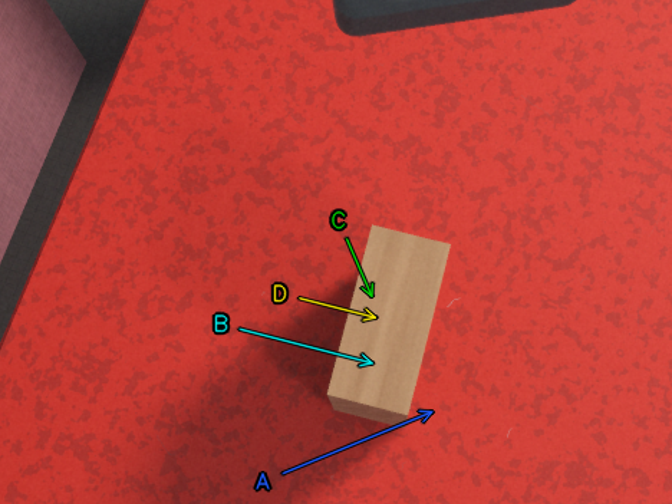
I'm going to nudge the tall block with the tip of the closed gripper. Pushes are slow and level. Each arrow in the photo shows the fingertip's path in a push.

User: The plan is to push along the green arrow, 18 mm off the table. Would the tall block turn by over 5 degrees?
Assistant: Yes
